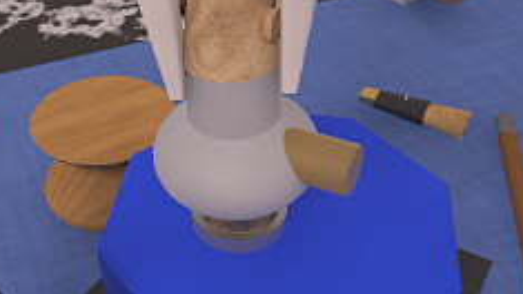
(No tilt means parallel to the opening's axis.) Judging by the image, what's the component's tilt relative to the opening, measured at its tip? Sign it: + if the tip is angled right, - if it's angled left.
3°
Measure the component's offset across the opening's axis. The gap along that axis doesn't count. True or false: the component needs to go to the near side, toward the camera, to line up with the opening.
False
